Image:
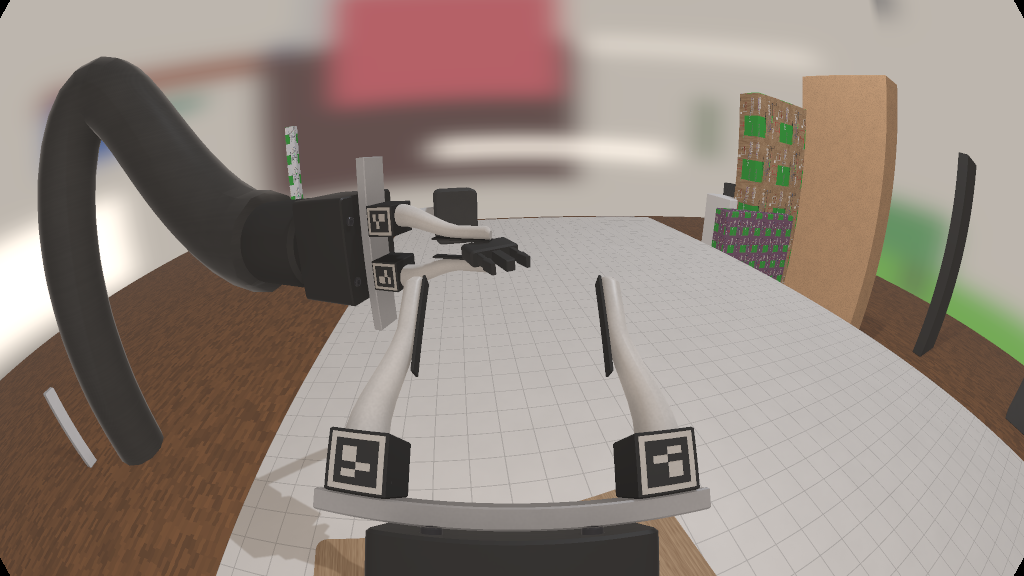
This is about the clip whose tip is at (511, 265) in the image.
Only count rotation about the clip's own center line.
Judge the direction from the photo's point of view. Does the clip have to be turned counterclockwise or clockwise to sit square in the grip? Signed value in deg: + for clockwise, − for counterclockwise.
4

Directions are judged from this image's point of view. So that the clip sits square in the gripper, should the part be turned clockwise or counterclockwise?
clockwise
